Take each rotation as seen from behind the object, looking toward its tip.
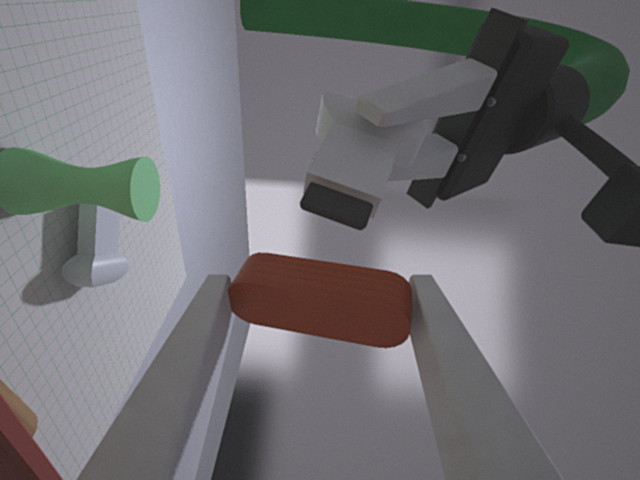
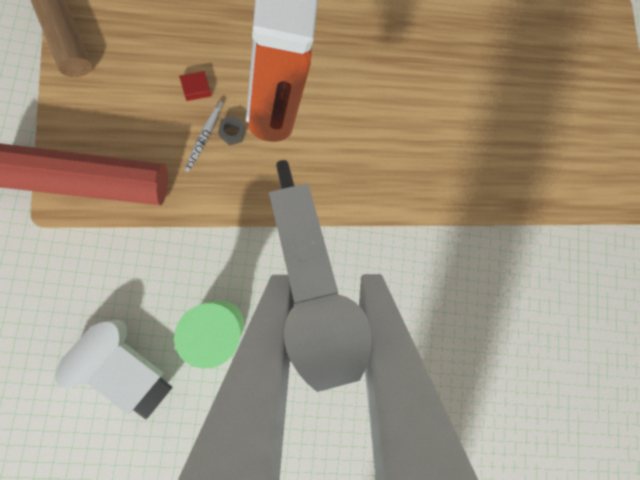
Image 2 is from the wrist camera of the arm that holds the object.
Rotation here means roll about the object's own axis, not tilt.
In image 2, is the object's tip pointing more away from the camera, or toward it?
Away
